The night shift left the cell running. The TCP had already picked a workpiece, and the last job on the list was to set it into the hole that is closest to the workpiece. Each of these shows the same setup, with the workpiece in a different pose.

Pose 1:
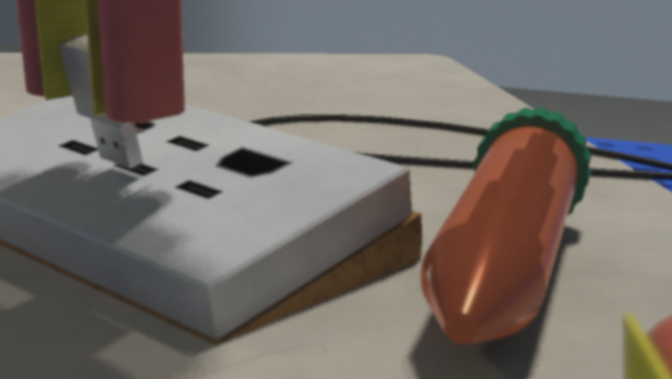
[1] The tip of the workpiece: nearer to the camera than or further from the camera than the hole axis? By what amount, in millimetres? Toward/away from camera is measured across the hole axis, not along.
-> 1.9 mm nearer

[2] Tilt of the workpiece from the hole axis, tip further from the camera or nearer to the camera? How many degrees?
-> 1 degree further

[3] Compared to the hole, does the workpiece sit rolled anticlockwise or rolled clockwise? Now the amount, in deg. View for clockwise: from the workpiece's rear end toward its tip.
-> 0 degrees

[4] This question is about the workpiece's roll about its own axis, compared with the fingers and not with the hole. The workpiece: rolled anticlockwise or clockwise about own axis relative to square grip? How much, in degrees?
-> 0 degrees

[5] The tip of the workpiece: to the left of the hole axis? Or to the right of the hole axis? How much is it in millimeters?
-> 3.0 mm left

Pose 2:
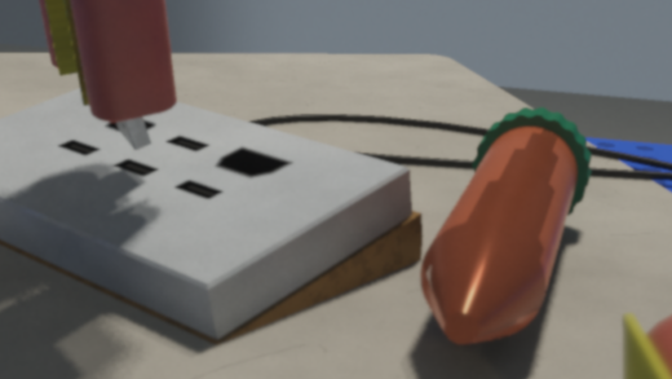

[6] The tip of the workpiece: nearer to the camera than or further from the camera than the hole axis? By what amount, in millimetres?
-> 1.3 mm nearer

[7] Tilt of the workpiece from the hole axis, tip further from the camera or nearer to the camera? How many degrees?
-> 7 degrees further

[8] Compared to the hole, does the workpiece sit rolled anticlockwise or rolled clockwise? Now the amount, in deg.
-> 21 degrees clockwise

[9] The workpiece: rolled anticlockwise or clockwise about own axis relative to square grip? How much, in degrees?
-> 0 degrees

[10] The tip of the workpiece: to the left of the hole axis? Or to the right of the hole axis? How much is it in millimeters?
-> 1.5 mm right

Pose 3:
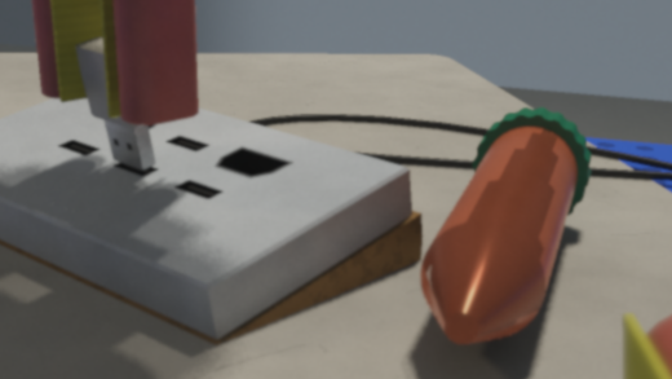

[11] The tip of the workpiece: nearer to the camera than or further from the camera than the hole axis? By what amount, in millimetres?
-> 0.0 mm

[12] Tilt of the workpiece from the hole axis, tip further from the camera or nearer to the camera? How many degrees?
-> 0 degrees

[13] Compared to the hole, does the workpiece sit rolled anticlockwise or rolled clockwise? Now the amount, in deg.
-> 0 degrees

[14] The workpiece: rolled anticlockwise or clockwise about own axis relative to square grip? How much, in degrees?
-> 0 degrees

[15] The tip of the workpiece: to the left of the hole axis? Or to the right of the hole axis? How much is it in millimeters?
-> 0.0 mm

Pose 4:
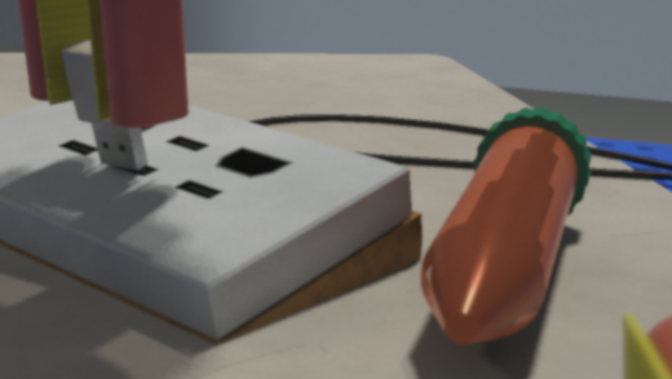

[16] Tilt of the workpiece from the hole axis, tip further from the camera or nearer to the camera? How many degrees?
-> 0 degrees

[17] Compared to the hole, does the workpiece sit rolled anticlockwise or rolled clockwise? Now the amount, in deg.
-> 13 degrees anticlockwise

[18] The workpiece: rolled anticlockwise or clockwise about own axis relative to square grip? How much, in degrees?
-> 13 degrees anticlockwise

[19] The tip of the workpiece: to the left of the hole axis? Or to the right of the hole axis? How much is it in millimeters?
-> 2.5 mm left

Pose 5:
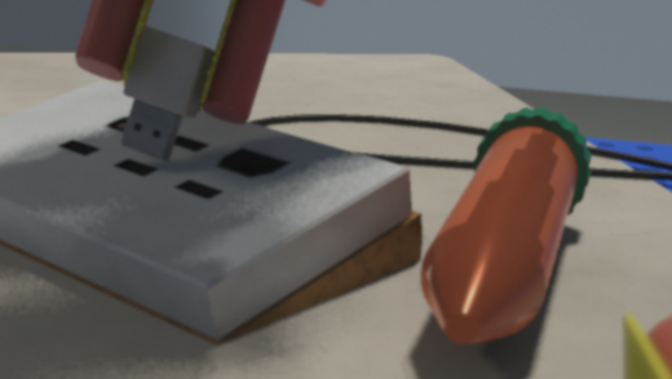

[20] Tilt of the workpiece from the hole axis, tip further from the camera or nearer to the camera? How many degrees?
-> 18 degrees nearer

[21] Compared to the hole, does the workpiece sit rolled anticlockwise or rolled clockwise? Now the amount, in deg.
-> 23 degrees anticlockwise

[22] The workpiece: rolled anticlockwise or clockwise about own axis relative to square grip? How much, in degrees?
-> 24 degrees clockwise

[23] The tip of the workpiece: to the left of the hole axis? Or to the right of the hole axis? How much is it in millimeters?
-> 2.8 mm right
